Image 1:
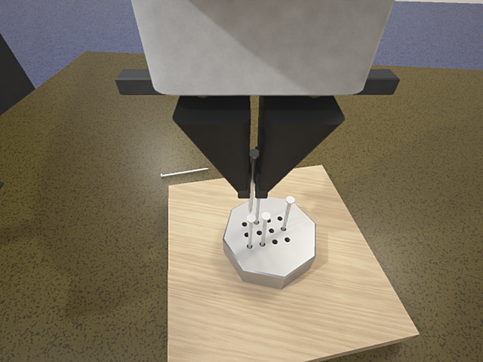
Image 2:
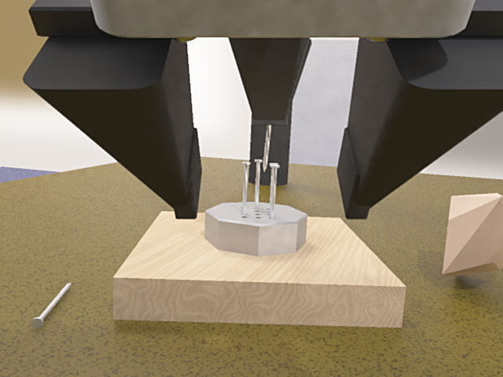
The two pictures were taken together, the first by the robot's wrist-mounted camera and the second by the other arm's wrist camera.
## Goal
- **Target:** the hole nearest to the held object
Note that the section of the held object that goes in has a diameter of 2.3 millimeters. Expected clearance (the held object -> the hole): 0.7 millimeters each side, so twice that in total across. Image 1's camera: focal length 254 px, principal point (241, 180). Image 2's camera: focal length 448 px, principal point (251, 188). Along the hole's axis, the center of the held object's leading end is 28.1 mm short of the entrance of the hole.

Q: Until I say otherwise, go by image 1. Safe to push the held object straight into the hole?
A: Not yet. Tilt the held object's upper end 3° away from the camera, pivoting on its leading end. Move the held object 1 mm left and 2 mm away from the camera. Then push it straight in.
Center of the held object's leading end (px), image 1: (249, 213)
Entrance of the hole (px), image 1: (247, 234)
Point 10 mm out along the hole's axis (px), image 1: (247, 226)
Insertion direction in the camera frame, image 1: [0.00, 0.67, 0.74]
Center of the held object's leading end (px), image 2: (264, 171)
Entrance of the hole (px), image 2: (258, 217)
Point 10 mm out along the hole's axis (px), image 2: (259, 201)
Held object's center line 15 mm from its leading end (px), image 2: (267, 146)
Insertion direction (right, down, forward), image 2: [-0.05, 0.98, 0.17]
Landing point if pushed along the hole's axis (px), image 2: (261, 217)
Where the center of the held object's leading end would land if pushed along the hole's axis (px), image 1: (248, 237)
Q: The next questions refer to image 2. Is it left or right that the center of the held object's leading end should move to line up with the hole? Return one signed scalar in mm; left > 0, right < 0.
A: 2
